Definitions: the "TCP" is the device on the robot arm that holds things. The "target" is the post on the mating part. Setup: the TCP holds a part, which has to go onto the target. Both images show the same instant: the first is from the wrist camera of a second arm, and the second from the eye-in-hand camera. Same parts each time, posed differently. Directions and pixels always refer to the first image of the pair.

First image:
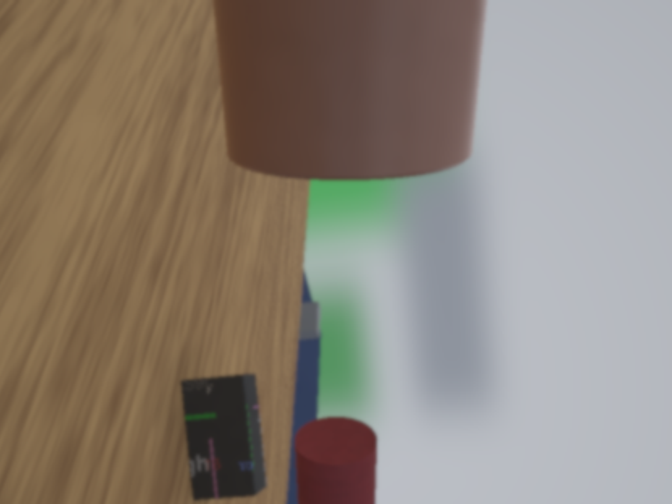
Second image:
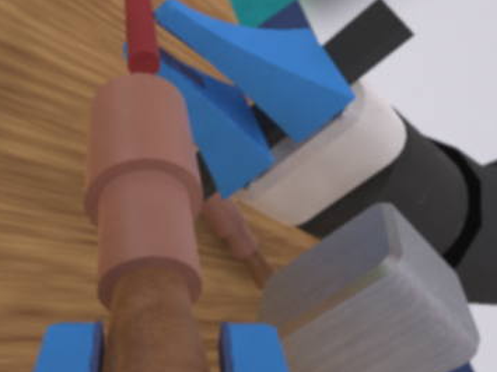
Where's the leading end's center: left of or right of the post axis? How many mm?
right, 1.1 mm
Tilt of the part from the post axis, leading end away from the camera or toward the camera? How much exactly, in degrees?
0°
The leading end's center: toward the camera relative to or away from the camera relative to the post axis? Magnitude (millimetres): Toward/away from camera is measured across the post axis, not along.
away, 4.0 mm
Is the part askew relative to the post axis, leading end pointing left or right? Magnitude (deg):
0°
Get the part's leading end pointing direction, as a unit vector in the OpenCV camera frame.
[0.01, 0.86, 0.51]
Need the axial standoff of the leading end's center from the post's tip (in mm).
22.5 mm

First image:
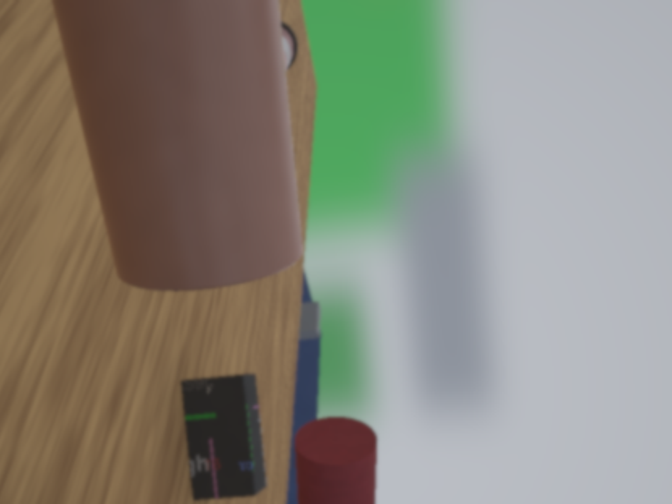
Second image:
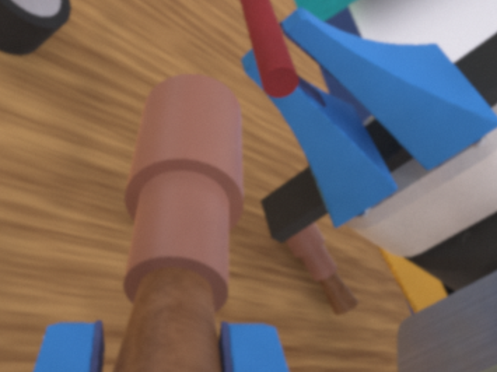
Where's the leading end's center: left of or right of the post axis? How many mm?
left, 10.0 mm
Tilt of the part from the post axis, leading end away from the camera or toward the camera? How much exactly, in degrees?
toward, 4°
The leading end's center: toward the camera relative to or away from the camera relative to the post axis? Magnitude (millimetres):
away, 14.7 mm
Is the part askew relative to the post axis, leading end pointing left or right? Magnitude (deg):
right, 3°
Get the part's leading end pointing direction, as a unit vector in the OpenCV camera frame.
[0.08, 0.89, 0.45]
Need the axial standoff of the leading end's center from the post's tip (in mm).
11.1 mm

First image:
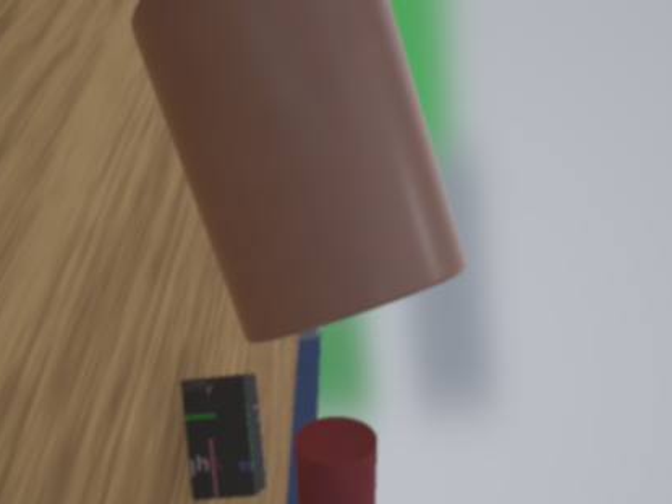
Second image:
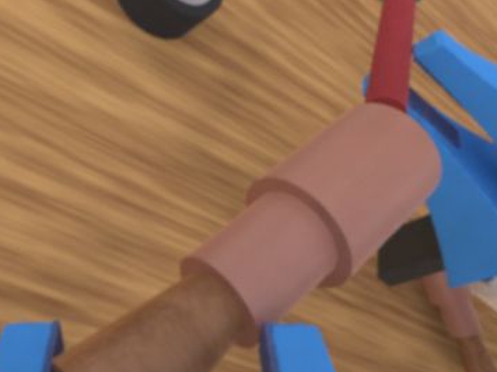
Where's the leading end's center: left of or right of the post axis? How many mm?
right, 1.6 mm
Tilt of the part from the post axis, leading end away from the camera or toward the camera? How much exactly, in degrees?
toward, 20°
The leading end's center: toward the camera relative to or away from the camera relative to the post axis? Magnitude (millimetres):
away, 0.4 mm
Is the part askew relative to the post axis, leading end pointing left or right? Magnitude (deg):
right, 19°
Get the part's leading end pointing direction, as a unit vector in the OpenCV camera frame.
[0.32, 0.93, 0.18]
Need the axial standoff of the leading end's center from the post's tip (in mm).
12.2 mm

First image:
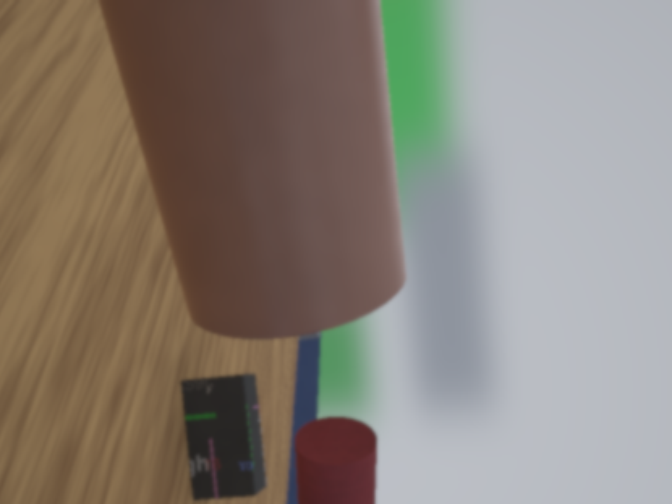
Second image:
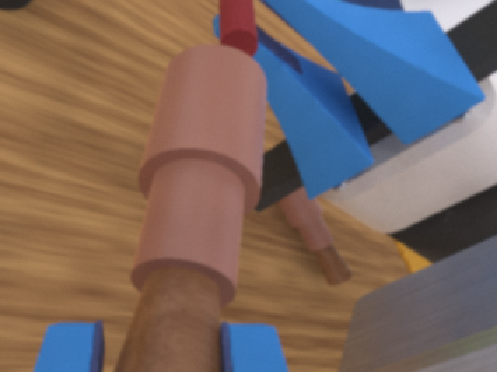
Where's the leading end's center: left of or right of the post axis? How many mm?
left, 2.9 mm
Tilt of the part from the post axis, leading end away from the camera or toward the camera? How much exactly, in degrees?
toward, 1°
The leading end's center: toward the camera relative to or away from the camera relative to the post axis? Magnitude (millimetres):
away, 3.4 mm
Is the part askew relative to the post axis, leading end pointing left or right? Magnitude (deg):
right, 8°
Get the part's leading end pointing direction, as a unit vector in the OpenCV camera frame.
[0.15, 0.85, 0.50]
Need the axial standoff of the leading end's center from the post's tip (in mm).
12.2 mm
